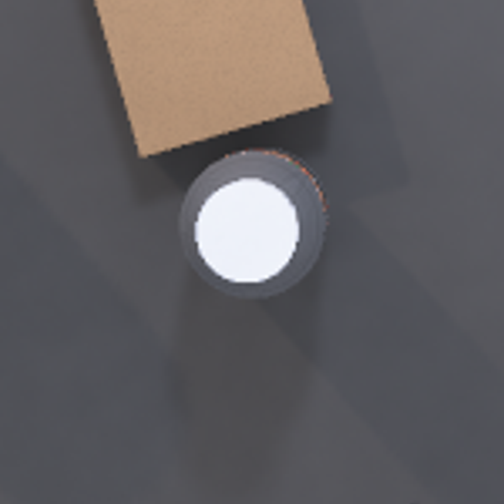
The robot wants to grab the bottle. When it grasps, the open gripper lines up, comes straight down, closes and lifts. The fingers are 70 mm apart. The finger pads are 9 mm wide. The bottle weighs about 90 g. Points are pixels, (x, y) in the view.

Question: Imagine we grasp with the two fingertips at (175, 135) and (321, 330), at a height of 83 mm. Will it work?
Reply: Yes
